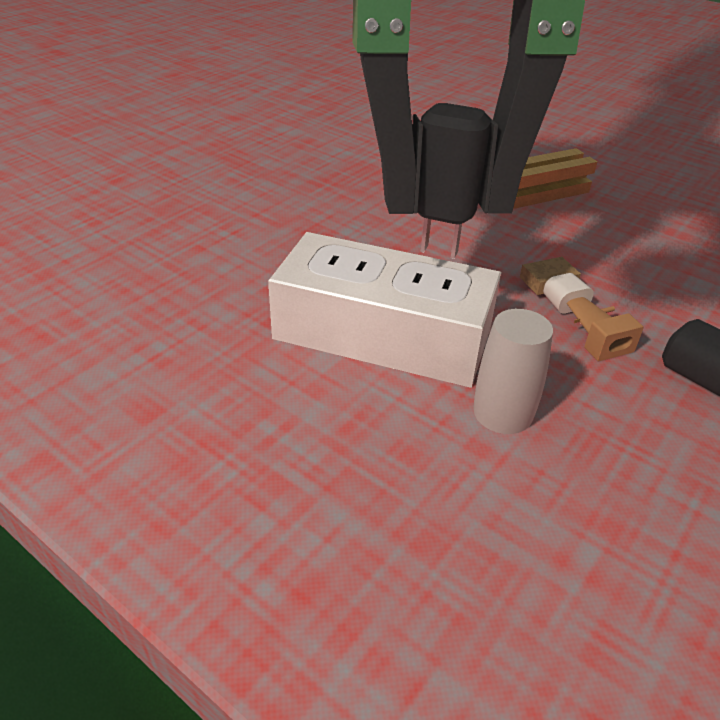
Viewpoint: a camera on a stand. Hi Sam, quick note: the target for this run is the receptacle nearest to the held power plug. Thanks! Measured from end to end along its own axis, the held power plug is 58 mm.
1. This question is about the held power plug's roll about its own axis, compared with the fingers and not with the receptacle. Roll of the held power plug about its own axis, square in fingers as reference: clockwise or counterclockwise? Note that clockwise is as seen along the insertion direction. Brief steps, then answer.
Across its leading end, its midline runs from [422, 248] to [456, 256]
Square in the fingers, that would run from [422, 252] to [456, 252]
So it's rolled about 25° clockwise
Answer: Clockwise
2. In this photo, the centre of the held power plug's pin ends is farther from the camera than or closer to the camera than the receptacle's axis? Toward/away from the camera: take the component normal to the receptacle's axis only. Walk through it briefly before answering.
Leading end at [439, 252], receptacle at [432, 281]
Gap along the axis ≈ 12.9 mm
Pushed straight in, it lands at [436, 278]
Its miss has a component of 3.0 px farther from the camera
Scale that way ≈ 1.34 px/mm
Offset = 3.0 / 1.34 = 2.2 mm
Answer: Farther
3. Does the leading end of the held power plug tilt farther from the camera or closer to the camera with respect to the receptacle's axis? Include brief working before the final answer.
If it were straight, the held power plug would be seen about 58° from end-on
It's seen about 60° from end-on
Its upper end leans 60 - 58 = 2° farther from the camera, so its leading end points closer to the camera
Answer: Closer
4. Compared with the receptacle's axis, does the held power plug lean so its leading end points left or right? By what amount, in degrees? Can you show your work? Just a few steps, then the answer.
Leading end at [439, 252]
50 mm back along its center line: [454, 132]
If it were straight, that would be at [453, 134]
The difference has a component of 0.5 px right
At about 2.77 px/mm, that's 0.5 / 2.77 = 0.2 mm
Its upper end leans asin(0.2 / 50) = 0° that way
Answer: 0°
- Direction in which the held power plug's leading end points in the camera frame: [-0.04, 0.78, 0.63]
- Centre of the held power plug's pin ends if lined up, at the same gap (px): [435, 254]
